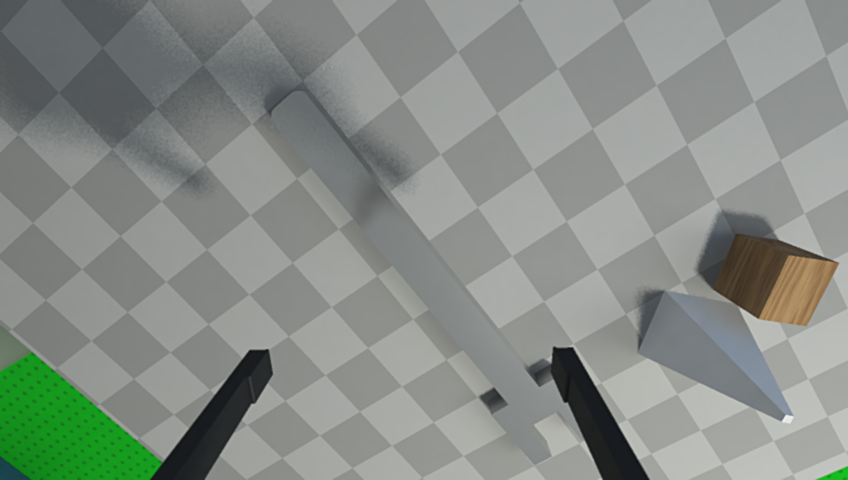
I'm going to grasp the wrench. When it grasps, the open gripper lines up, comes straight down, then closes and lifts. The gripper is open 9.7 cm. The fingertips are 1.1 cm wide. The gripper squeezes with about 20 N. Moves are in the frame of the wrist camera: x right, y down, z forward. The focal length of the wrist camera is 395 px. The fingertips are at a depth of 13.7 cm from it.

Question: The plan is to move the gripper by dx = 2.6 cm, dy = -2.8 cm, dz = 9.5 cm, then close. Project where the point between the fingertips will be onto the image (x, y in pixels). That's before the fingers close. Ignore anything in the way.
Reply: (459, 263)

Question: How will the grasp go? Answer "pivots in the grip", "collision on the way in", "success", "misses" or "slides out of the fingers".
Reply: pivots in the grip
